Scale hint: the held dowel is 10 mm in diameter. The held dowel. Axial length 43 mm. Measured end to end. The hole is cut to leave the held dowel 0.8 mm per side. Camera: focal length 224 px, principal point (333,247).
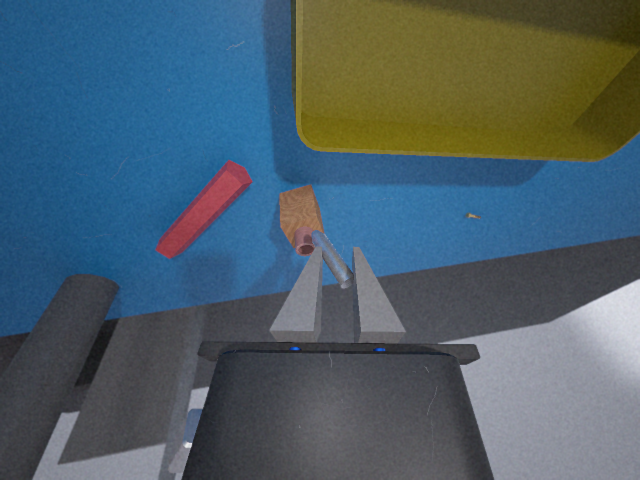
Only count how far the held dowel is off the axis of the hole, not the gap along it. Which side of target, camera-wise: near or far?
Near.
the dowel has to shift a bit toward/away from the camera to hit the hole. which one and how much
away, 23 mm
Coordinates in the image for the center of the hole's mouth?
(306,250)
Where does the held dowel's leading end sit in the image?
(315,233)
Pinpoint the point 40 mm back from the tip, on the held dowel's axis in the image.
(345,278)
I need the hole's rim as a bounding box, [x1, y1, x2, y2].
[298, 245, 313, 254]
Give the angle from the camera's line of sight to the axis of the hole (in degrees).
52°
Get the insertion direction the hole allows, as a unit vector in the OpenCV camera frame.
[-0.16, -0.77, 0.61]
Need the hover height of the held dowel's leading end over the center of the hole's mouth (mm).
5 mm
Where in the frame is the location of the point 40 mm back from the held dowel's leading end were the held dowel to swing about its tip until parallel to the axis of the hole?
(323,285)
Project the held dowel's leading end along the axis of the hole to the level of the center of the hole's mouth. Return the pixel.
(314,227)
